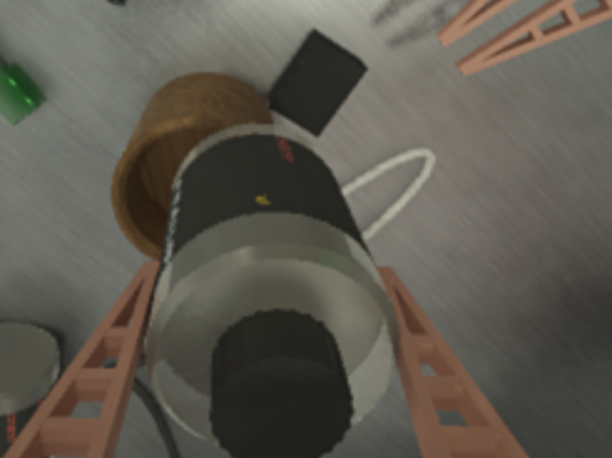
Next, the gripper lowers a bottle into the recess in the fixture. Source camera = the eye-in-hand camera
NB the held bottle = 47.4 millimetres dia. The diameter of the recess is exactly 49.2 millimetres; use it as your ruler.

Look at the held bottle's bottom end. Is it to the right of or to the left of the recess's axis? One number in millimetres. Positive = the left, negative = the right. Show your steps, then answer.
Leading end at (254, 198), recess at (197, 199)
Gap along the axis ≈ 26.4 mm
Pushed straight in, it lands at (253, 161)
Its miss has a component of 53.4 px to the right
Scale that way ≈ 3.0 px/mm
Offset = 53.4 / 3.0 = 17.8 mm
Answer: -17.8
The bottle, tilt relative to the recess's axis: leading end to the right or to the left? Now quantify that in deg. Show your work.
Leading end at (254, 198)
50 mm back along its center line: (268, 307)
If it were straight, that would be at (258, 310)
The difference has a component of 9.7 px to the right
At about 4.79 px/mm, that's 9.7 / 4.79 = 2.0 mm
Its back end leans asin(2.0 / 50) = 2° that way, so its leading end points to the left
Answer: Left, 2°
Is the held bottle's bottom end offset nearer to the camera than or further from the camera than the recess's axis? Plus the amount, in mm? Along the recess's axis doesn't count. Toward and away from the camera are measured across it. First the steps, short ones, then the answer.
Leading end at (254, 198), recess at (197, 199)
Gap along the axis ≈ 26.4 mm
Pushed straight in, it lands at (253, 161)
Its miss has a component of 41.0 px nearer to the camera
Scale that way ≈ 2.72 px/mm
Offset = 41.0 / 2.72 = 15.1 mm
Answer: Nearer, 15.1 mm
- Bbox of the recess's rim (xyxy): [124, 131, 269, 261]
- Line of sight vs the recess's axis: 28°
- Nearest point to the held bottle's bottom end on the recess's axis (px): (190, 240)
